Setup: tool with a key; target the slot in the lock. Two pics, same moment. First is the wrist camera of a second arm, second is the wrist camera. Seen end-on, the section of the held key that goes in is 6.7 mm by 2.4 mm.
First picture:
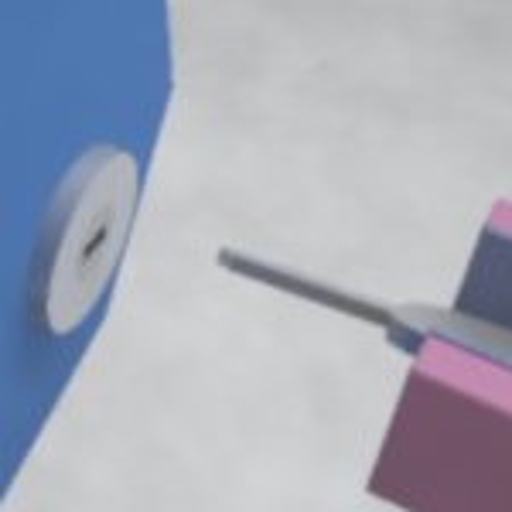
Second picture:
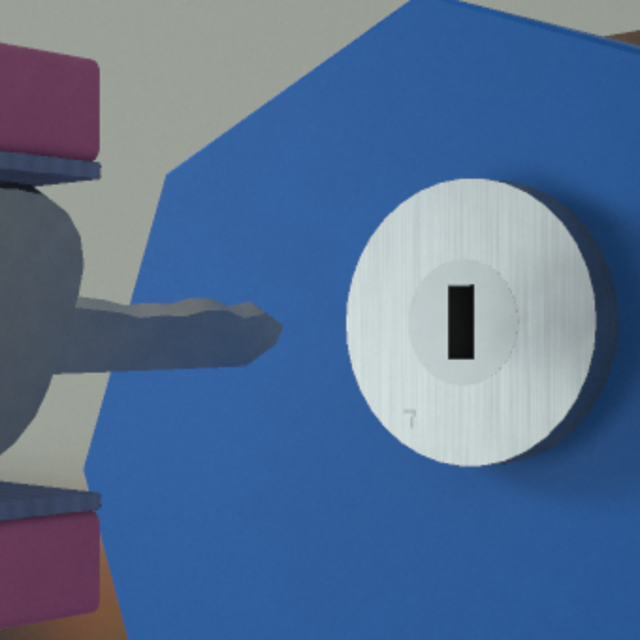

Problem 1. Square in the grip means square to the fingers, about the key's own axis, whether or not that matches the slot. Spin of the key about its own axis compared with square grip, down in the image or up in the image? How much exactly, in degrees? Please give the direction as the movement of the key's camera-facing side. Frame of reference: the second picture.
Down, 29°
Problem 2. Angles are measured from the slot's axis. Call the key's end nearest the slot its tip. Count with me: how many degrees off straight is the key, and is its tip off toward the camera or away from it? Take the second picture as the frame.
3 degrees, toward the camera.
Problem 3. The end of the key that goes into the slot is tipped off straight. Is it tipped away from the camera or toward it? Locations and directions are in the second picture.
toward
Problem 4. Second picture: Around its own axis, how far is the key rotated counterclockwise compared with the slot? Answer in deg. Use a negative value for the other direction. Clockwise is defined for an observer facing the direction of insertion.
-29
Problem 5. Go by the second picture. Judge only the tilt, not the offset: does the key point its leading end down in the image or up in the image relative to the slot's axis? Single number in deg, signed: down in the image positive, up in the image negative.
-1
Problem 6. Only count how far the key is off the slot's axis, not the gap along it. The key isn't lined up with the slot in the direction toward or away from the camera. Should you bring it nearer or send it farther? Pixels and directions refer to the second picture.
Nearer
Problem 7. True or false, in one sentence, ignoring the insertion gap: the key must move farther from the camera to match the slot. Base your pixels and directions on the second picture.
False, it must not move farther from the camera.
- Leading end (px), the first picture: (220, 254)
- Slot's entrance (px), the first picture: (94, 243)
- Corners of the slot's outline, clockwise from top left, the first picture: (106, 222), (104, 238), (82, 264), (84, 248)
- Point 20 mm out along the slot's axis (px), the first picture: (215, 291)
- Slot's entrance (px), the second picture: (461, 322)
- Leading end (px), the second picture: (271, 328)
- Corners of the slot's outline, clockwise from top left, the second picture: (447, 285), (474, 284), (474, 359), (447, 359)
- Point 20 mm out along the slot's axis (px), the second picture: (333, 321)
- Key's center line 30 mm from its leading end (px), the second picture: (18, 333)
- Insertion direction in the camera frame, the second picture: [0.78, 0.00, 0.63]
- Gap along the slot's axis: 19.8 mm
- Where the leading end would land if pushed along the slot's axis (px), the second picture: (399, 329)
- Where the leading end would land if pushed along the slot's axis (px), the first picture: (97, 206)
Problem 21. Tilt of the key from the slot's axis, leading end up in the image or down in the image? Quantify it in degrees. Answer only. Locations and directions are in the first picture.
Down, 1°
